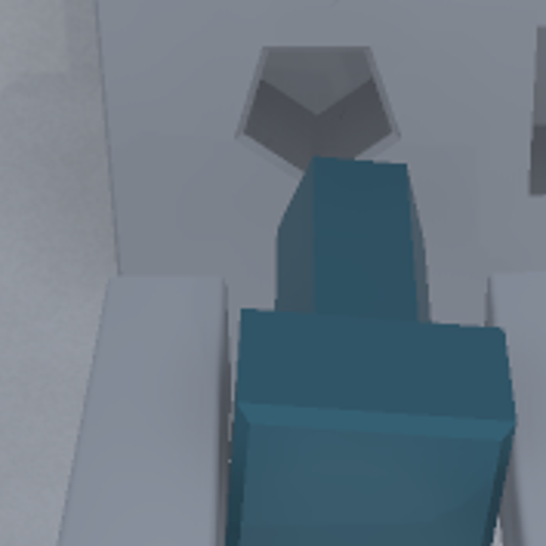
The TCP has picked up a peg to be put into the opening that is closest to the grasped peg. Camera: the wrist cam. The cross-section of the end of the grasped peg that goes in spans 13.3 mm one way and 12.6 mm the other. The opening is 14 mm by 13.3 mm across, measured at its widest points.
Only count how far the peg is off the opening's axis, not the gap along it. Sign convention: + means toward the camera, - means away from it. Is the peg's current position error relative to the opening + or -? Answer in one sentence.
The error is -.

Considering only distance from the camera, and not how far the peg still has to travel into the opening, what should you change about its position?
Move it closer to the camera

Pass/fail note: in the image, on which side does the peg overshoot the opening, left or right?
Right

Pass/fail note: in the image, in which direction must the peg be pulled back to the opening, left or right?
Left

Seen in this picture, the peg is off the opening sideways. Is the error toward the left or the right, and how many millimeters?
Toward the right, 3 mm

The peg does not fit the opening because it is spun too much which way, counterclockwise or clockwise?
clockwise

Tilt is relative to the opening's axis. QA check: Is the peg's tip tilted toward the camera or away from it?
The tip is tilted 6° toward the camera.

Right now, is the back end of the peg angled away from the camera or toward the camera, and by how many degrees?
Away from the camera, 6 degrees

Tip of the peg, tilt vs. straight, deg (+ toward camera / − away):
6°
